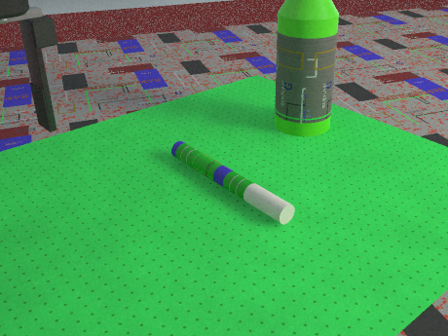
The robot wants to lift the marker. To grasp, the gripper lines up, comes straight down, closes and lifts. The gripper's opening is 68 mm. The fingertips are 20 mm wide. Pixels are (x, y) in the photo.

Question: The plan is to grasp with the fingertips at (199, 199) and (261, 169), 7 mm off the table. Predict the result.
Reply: It's held firmly, and lifts cleanly.
